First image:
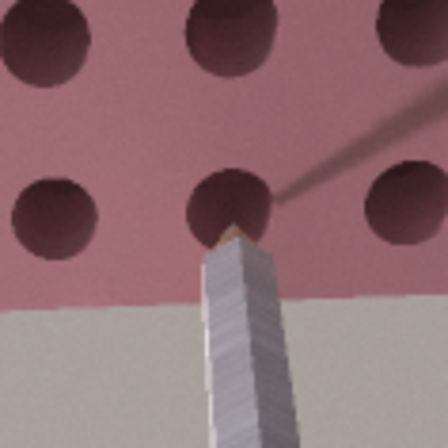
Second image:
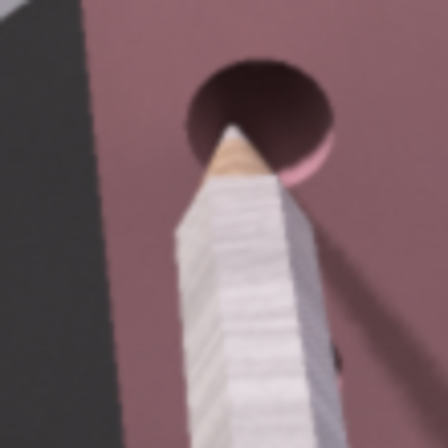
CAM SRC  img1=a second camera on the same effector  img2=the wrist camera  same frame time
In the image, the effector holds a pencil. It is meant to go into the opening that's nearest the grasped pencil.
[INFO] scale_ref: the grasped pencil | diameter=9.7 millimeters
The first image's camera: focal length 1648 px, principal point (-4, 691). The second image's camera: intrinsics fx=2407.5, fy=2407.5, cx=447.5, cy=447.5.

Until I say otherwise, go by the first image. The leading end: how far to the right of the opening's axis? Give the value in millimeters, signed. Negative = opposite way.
0

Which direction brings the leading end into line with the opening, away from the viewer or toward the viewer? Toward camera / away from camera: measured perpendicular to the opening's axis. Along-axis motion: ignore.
Toward

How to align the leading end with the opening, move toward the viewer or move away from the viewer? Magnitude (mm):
2 mm toward

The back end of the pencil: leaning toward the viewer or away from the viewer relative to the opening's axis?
Toward
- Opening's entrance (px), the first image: (230, 211)
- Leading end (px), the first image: (233, 228)
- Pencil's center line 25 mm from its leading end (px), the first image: (240, 308)
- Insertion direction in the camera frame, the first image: [0.08, -0.63, 0.77]
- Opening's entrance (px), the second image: (260, 126)
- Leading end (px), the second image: (232, 132)
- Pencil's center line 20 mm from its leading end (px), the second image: (248, 263)
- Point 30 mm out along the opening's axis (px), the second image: (268, 331)
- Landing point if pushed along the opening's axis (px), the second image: (232, 131)
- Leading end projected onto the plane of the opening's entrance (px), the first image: (232, 227)

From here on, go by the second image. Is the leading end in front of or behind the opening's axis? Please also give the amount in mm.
0 mm

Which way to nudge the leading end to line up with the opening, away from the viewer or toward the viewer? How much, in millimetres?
0 mm
